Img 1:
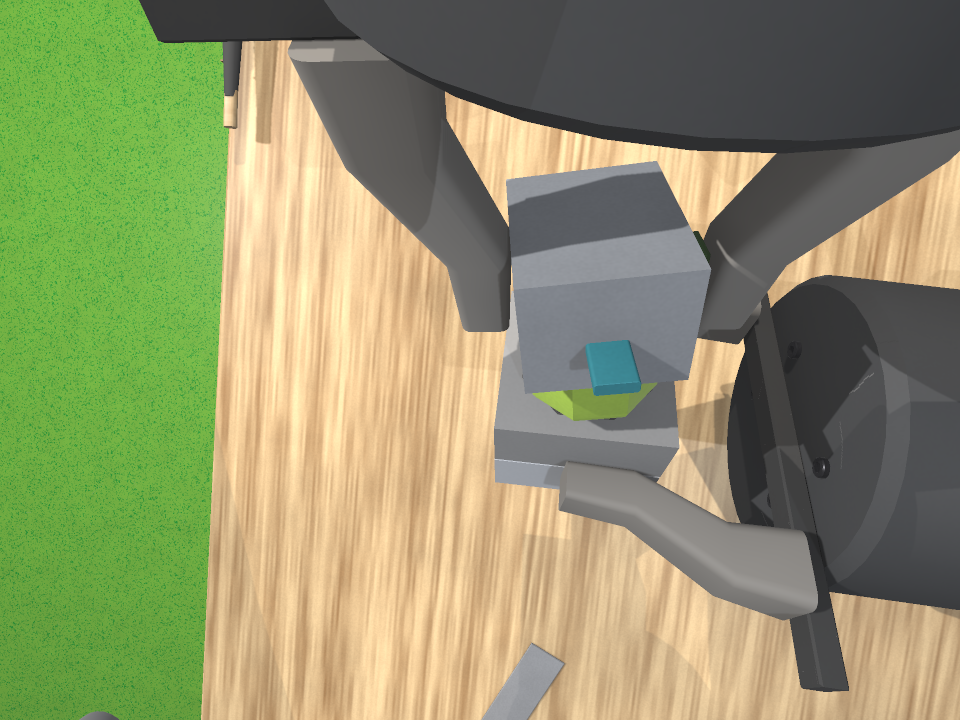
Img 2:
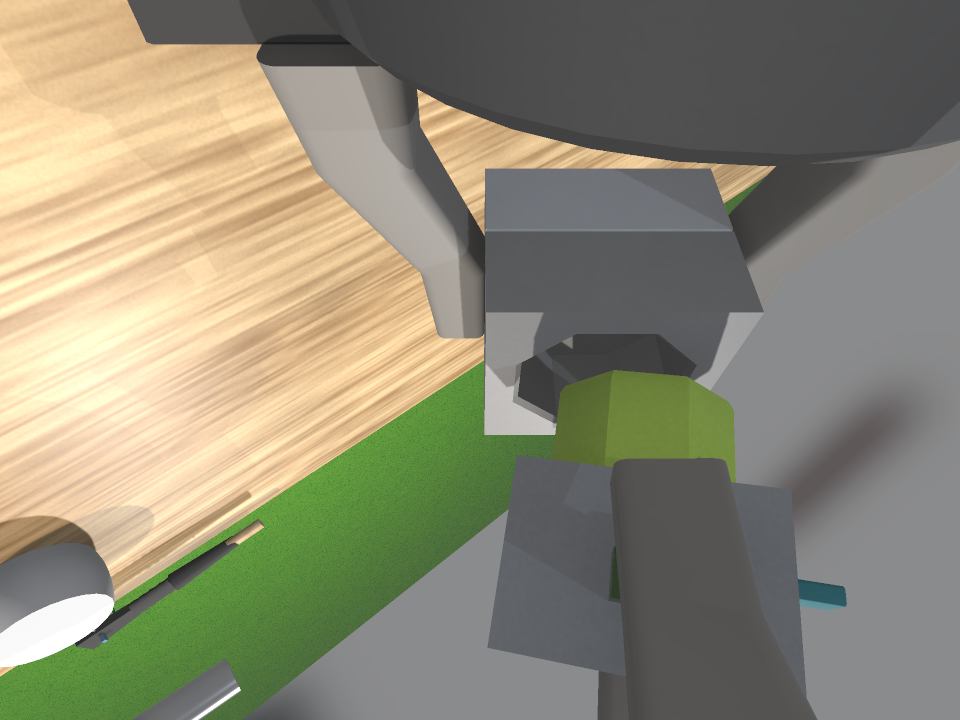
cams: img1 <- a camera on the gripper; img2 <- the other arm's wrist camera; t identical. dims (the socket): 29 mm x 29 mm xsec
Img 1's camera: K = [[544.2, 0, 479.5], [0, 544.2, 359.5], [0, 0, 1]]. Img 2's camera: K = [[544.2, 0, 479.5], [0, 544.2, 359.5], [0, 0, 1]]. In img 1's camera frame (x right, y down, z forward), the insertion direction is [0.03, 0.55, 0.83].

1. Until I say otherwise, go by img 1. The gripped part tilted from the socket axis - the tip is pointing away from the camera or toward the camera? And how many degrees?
Toward, 9°

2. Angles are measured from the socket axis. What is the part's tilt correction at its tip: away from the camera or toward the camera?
The tip needs 9° away from the camera.

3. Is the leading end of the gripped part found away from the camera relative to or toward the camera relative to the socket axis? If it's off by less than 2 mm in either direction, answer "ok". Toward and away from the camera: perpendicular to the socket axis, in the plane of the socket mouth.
Toward

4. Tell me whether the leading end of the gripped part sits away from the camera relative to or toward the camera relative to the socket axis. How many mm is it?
Toward, 6 mm

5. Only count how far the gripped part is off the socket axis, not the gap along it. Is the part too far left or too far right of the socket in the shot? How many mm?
Right, 2 mm

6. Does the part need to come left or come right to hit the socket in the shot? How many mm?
Left, 2 mm

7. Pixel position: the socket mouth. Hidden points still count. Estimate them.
(587, 361)

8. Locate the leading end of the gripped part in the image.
(590, 374)

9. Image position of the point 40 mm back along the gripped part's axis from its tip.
(593, 225)

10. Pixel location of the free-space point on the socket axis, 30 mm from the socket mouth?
(607, 280)

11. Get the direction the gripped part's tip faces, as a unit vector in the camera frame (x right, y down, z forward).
[0.13, 0.70, 0.71]

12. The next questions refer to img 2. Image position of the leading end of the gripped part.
(640, 406)

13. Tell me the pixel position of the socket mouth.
(599, 384)

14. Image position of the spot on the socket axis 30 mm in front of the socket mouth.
(624, 554)

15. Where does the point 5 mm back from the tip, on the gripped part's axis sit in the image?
(639, 432)

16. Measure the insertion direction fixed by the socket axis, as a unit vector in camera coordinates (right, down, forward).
[0.00, -0.83, 0.56]

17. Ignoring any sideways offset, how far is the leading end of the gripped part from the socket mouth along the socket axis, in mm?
5 mm

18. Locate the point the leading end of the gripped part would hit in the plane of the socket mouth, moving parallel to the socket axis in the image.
(636, 383)

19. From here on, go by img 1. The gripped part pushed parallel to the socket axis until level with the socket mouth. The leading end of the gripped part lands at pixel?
(587, 384)
